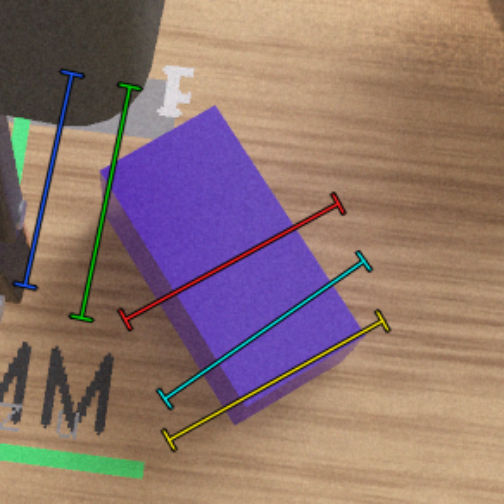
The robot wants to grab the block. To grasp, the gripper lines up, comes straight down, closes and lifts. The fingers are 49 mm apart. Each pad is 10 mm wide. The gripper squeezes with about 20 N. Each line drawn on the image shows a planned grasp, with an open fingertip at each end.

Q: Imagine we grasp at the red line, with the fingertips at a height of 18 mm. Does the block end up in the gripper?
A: Yes
